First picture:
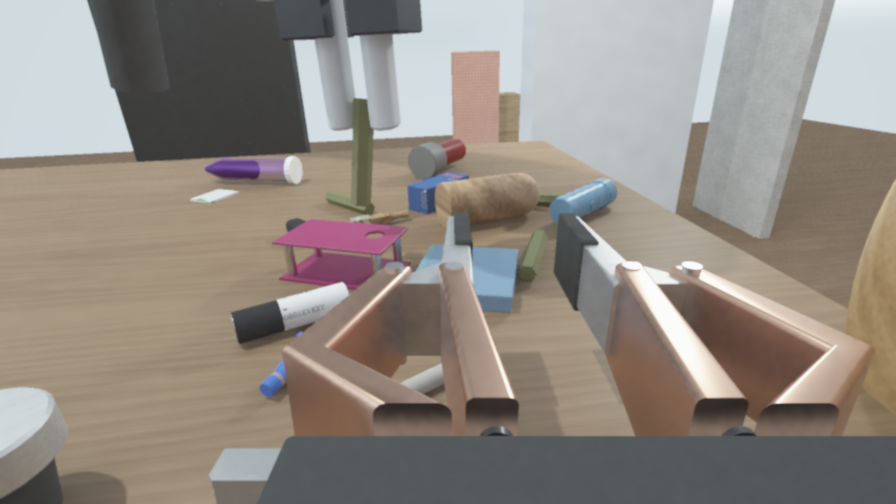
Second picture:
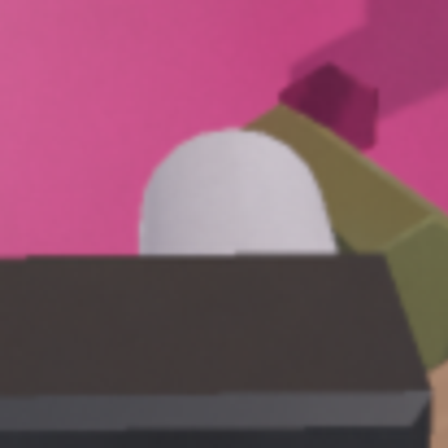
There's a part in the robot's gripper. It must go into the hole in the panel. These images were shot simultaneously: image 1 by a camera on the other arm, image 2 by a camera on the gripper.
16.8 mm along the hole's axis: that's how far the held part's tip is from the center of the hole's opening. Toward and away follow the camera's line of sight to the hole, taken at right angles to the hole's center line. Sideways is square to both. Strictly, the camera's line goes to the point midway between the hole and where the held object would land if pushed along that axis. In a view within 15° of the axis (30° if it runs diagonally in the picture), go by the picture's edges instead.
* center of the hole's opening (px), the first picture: [374, 234]
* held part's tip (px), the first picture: [360, 204]
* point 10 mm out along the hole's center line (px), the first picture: [372, 217]
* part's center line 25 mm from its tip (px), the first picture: [362, 157]
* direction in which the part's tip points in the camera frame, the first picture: [-0.10, 0.94, 0.34]
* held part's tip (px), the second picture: [279, 159]
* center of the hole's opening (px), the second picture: [328, 118]
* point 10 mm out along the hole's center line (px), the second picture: [339, 143]
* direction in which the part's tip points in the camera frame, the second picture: [-0.14, -0.23, 0.96]
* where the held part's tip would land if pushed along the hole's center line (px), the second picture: [265, 115]
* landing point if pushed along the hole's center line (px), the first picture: [364, 233]

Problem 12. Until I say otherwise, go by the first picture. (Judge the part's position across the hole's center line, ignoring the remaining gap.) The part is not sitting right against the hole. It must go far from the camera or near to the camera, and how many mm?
Near to the camera, by 3 mm.

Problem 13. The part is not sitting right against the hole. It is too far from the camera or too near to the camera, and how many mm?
Too far from the camera, by 3 mm.

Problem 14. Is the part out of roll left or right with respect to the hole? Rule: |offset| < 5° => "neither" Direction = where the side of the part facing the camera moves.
neither

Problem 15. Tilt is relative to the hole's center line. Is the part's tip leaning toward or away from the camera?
It's leaning toward the camera.

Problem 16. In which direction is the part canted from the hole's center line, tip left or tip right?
left

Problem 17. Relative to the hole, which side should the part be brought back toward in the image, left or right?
Right

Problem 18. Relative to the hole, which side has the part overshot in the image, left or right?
Left
